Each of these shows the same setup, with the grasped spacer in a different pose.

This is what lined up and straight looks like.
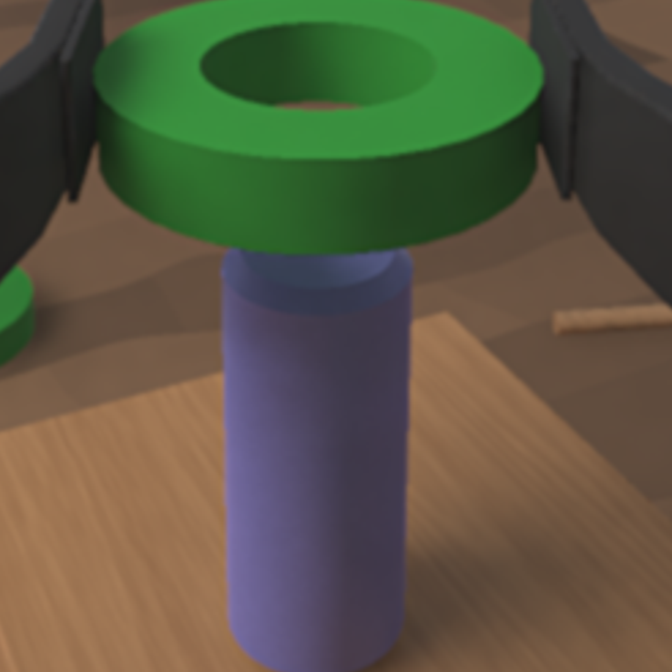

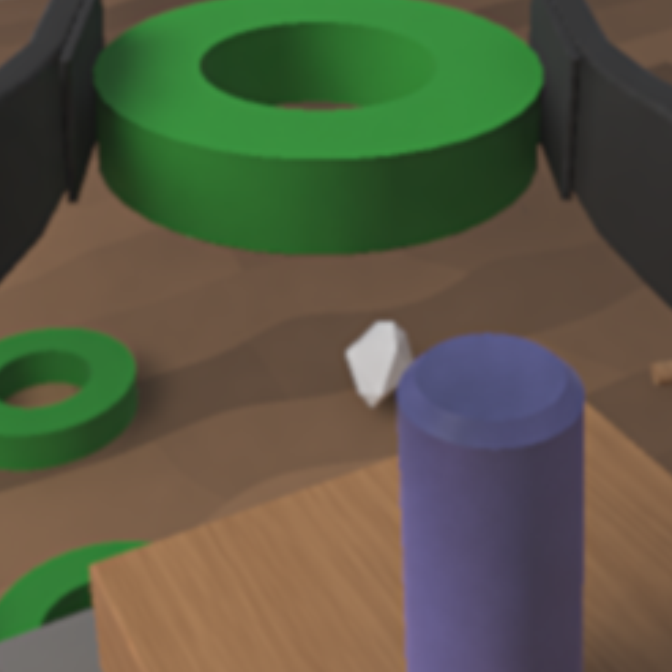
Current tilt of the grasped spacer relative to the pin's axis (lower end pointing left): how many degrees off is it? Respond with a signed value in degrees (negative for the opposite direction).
3
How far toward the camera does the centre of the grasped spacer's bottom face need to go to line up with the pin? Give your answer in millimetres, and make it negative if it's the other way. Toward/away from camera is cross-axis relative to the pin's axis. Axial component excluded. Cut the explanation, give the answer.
0
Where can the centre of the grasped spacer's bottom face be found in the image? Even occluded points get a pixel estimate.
(317, 148)

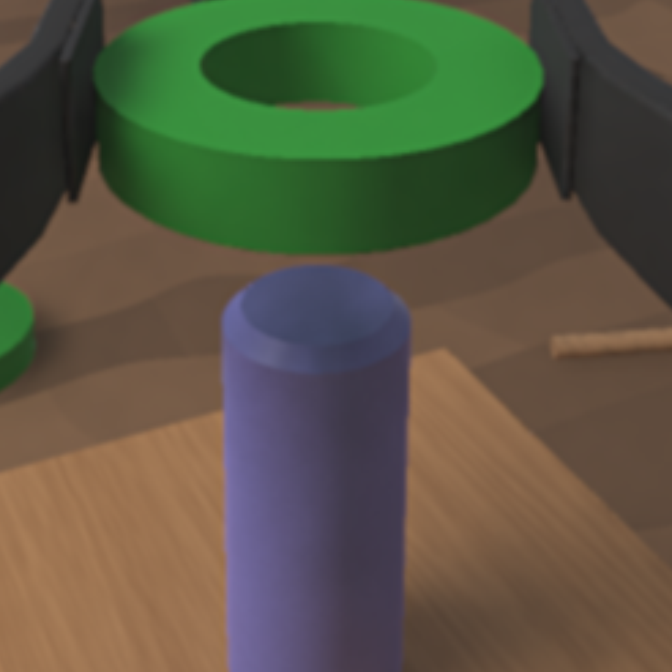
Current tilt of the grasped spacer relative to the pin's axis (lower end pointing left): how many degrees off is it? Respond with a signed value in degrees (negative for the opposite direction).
0
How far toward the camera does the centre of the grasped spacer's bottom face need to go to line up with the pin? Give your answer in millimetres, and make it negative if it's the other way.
0
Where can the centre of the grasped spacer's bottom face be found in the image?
(317, 148)

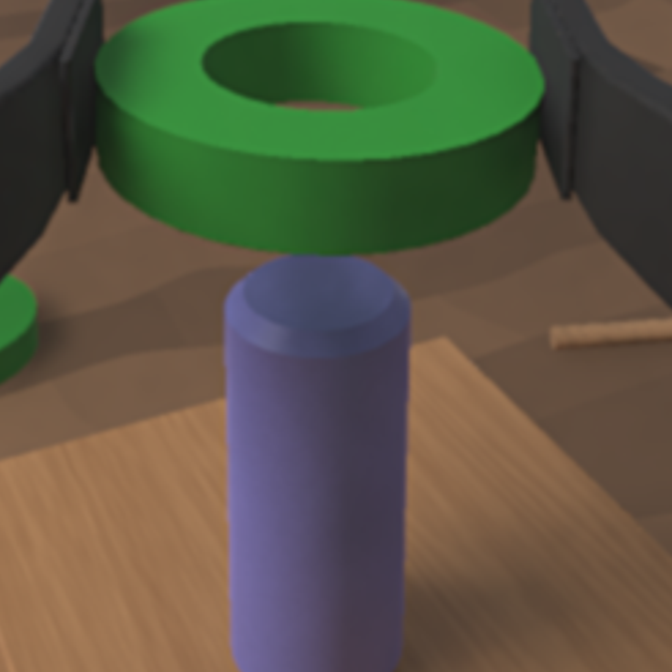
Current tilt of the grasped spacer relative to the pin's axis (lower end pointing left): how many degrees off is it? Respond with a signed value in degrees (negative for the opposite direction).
2
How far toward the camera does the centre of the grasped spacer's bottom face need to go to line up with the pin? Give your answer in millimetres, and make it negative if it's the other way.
-2
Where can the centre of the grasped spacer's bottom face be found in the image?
(316, 148)

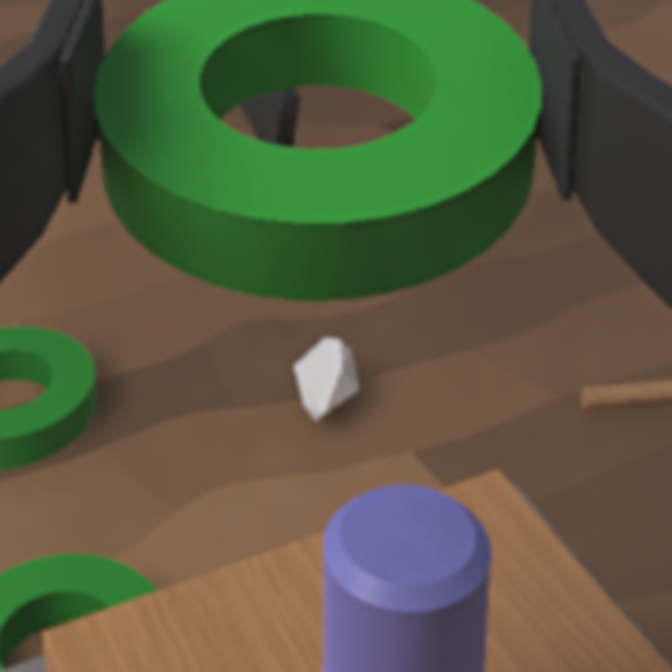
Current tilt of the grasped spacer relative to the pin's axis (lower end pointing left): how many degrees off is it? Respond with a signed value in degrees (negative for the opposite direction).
0
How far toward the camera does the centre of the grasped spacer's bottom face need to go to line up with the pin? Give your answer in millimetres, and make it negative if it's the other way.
-4
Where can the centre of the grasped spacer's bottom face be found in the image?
(318, 152)

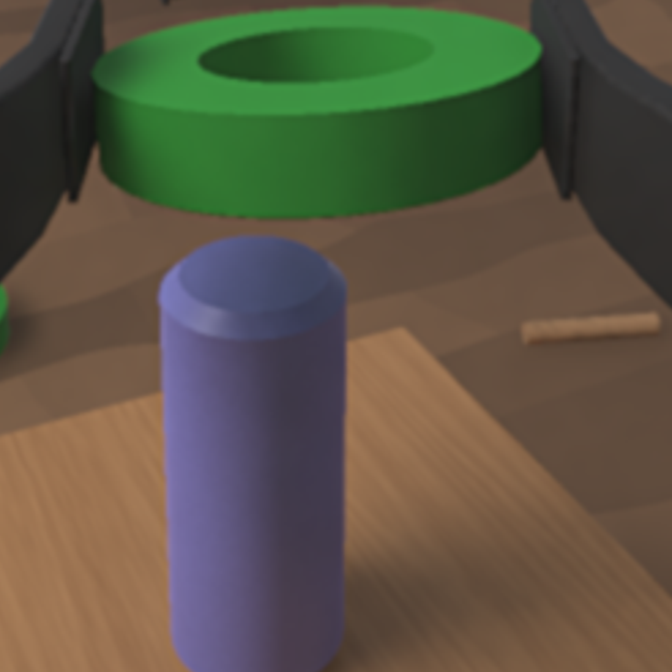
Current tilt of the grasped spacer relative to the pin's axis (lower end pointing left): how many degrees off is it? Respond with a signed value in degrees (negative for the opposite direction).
-3
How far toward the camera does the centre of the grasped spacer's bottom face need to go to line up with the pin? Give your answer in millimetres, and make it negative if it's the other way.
-4
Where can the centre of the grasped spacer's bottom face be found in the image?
(320, 144)

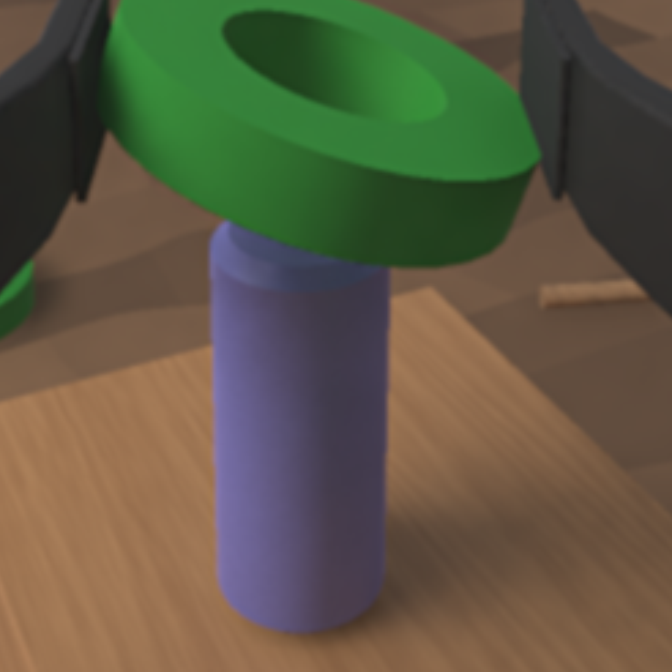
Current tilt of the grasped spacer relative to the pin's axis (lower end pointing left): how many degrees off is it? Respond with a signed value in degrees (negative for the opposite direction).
18
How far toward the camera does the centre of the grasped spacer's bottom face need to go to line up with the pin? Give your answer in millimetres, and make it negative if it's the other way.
-8
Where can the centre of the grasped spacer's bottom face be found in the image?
(305, 145)

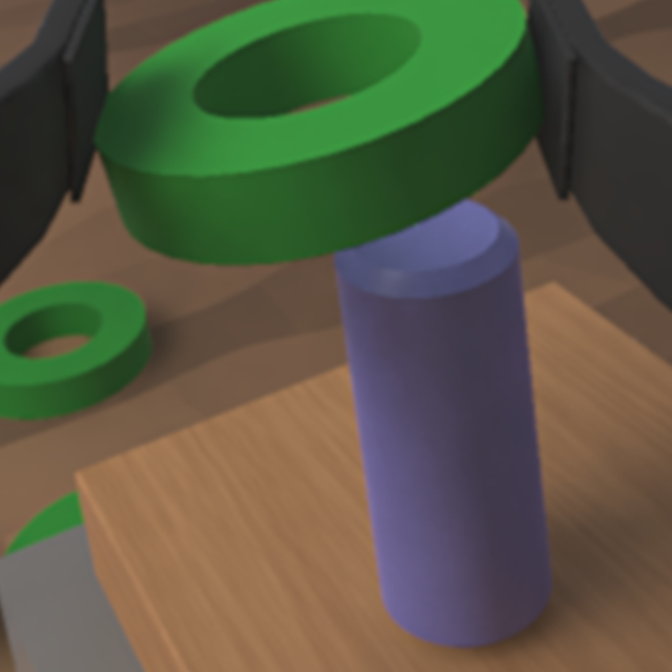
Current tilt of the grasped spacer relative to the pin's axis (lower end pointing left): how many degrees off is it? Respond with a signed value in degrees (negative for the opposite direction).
-8
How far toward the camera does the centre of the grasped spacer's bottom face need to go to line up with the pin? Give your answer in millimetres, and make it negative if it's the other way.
-5
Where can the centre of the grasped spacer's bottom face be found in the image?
(330, 146)
